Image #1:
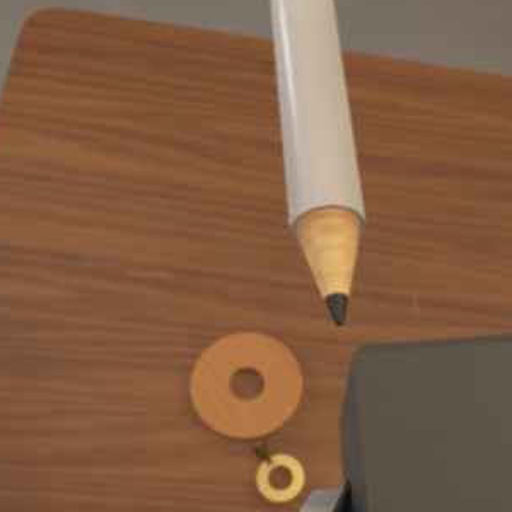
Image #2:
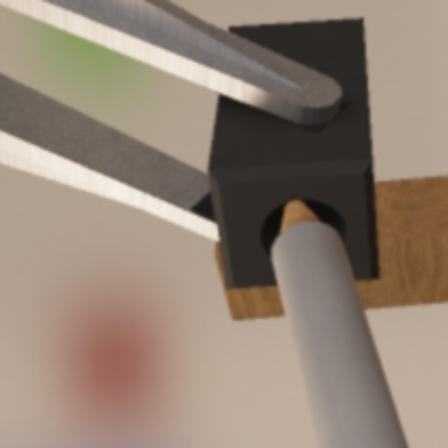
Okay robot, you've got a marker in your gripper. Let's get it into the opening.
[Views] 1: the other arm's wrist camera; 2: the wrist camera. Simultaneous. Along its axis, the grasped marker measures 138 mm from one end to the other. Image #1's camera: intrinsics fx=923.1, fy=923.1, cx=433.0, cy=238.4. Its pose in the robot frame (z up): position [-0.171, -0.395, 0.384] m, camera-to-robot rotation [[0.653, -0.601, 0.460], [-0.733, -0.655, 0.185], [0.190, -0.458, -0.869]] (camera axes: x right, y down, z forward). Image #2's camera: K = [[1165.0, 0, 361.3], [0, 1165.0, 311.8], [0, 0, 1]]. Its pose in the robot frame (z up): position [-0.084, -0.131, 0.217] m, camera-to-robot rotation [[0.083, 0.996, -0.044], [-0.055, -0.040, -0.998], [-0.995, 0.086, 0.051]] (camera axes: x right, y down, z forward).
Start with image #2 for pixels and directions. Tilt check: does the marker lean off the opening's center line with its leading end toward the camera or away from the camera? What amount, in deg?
Away, 1°
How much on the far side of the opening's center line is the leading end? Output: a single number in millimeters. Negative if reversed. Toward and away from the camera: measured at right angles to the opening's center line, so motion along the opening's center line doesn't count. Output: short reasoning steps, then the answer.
Image #2: leading end at (292, 196), opening at (304, 236)
Image #1: leading end at (339, 324), opening at (445, 375)
Let g be the gap along the axis, d the offset away from image #2's camera, and s the offset to the right in image #2
s ≈ -2.9 mm
In image #2 it looks -8.0 mm out along the axis: 0.56 g + 0.83 d + 0.01 s = -8.0
In image #1 it looks 11.0 mm out along the axis: 0.95 g - 0.03 d - 0.31 s = 11.0
Solving: g = 10.1 mm, d = -16.4 mm
So: -16.4
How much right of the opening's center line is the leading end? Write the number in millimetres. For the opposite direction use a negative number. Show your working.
Leading end at (292, 196), opening at (304, 236)
Gap along the axis ≈ 10.1 mm
Pushed straight in, it lands at (293, 170)
Its miss has a component of 13.6 px left
Scale that way ≈ 4.7 px/mm
Offset = 13.6 / 4.7 = 2.9 mm
So: -2.9
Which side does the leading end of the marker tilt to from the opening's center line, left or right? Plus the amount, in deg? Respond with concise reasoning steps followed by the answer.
Leading end at (292, 196)
50 mm back along its center line: (335, 350)
If it were straight, that would be at (285, 356)
The difference has a component of 49.1 px right
At about 5.95 px/mm, that's 49.1 / 5.95 = 8.3 mm
Its rear end leans asin(8.3 / 50) = 10° that way, so its leading end points left
So: Left, 10°
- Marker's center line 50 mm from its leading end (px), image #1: (314, 111)
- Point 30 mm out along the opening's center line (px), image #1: (422, 218)
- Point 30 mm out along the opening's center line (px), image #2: (302, 322)
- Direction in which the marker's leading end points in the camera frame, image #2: [-0.19, -0.60, 0.78]
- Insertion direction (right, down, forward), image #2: [-0.03, -0.62, 0.79]
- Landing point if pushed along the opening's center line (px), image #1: (344, 381)
